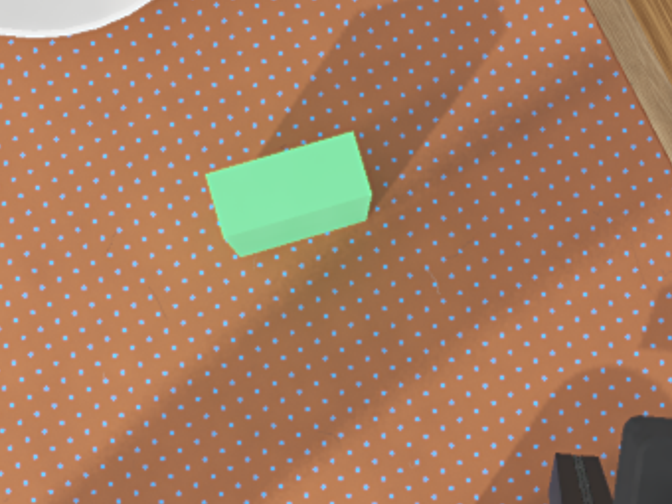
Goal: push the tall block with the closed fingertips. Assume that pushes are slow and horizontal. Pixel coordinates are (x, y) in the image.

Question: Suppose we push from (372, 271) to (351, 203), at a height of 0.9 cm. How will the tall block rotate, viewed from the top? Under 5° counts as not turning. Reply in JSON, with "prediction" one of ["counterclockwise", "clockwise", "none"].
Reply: {"prediction": "counterclockwise"}
